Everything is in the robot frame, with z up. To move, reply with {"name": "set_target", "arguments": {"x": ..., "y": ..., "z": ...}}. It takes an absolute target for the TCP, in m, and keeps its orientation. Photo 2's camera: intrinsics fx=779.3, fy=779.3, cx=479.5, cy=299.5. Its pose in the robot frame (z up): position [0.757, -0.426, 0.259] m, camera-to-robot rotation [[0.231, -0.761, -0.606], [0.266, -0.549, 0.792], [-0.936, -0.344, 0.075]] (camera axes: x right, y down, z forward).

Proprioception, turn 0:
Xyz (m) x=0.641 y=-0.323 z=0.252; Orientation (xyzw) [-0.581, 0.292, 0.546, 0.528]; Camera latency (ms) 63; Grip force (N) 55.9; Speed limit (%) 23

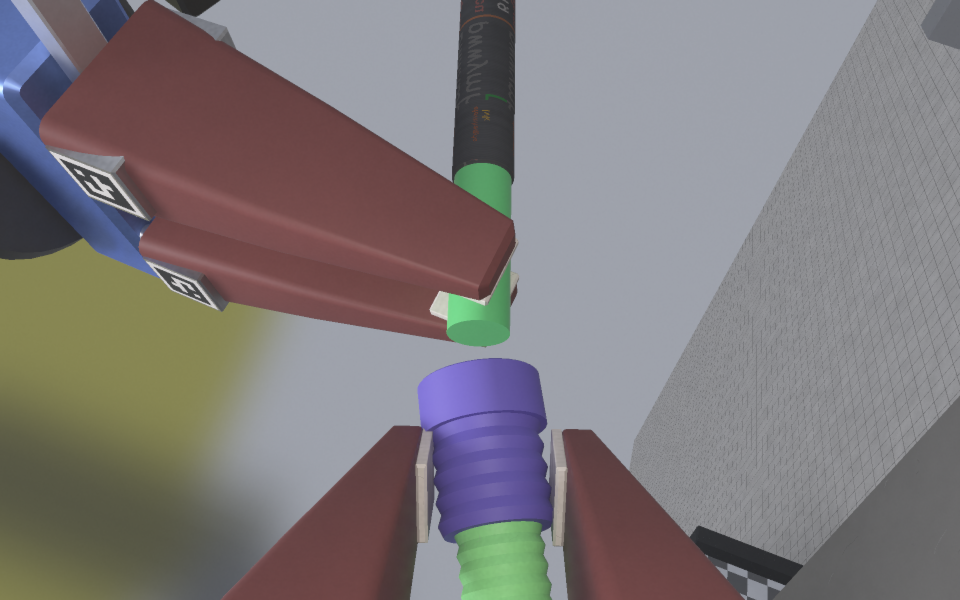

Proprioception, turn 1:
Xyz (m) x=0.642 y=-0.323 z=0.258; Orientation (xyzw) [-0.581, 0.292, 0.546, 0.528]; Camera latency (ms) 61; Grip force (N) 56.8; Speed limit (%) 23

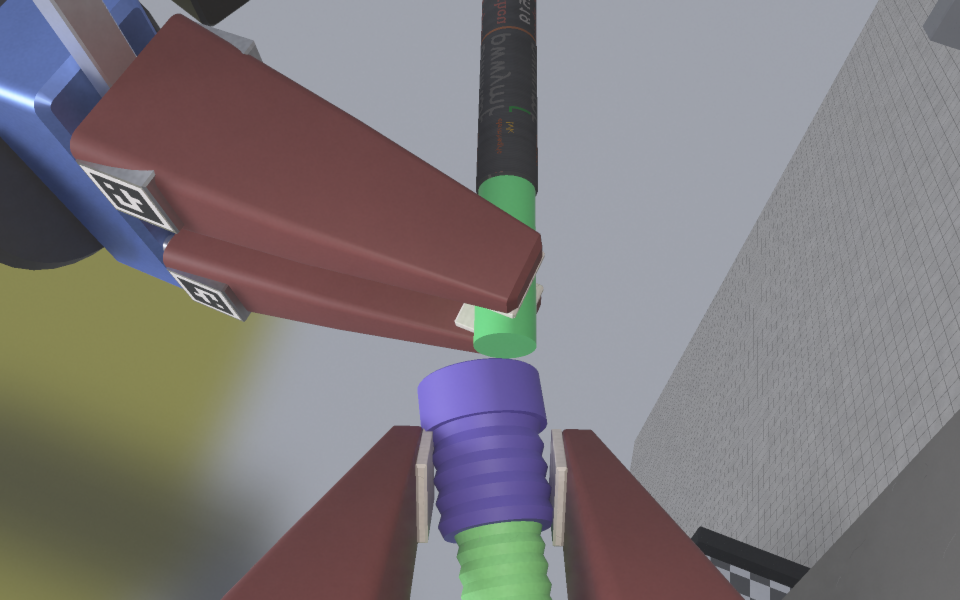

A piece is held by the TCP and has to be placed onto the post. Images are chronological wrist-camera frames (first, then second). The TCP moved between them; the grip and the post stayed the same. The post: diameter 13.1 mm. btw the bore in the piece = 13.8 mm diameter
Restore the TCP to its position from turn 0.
{"name": "set_target", "arguments": {"x": 0.641, "y": -0.323, "z": 0.252}}
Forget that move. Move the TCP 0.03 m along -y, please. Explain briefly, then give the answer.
Now at x=0.642 y=-0.323 z=0.258
Move by x=0.000 y=-0.030 z=0.000
x: 0.642 + 0.000 = 0.642
y: -0.323 - 0.030 = -0.353
z: 0.258 + 0.000 = 0.258
Final answer: {"name": "set_target", "arguments": {"x": 0.642, "y": -0.353, "z": 0.258}}
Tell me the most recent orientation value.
[-0.581, 0.292, 0.546, 0.528]
